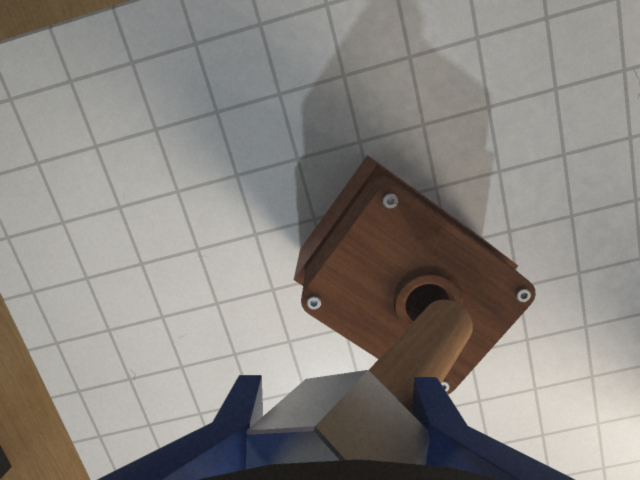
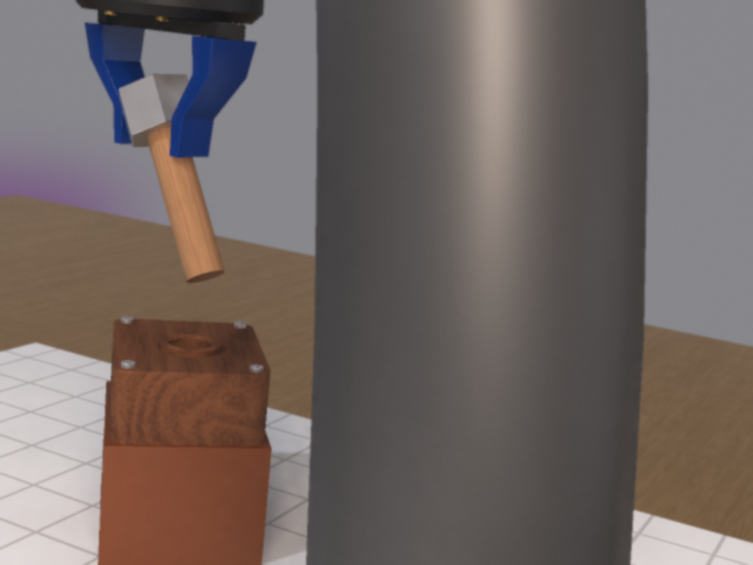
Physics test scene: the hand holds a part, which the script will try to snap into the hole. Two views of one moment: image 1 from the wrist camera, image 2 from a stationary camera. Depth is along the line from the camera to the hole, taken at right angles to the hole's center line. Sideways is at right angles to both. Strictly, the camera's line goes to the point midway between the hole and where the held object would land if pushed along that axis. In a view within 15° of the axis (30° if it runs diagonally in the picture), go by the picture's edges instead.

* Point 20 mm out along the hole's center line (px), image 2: [193, 292]
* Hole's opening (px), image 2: [190, 340]
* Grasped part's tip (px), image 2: [205, 276]
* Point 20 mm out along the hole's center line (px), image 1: [441, 330]
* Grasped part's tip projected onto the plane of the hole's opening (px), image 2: [201, 339]
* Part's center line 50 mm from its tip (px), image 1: [382, 407]
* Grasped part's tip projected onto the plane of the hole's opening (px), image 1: [429, 292]
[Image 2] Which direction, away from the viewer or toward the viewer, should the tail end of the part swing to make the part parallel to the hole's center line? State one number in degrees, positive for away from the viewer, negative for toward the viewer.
-24
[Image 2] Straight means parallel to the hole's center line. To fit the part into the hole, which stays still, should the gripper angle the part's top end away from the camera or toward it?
Angle the top end 24 degrees toward the camera.
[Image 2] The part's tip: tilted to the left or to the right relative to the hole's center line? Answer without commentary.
Right
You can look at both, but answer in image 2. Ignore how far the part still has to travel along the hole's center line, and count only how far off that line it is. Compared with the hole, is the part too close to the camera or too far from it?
Too far
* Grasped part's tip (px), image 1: [447, 323]
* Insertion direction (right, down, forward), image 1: [0.02, -0.26, 0.96]
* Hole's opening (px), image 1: [428, 306]
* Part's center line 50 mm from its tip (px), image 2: [172, 159]
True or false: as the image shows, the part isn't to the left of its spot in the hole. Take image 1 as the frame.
True
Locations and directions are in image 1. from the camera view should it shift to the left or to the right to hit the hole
to the left
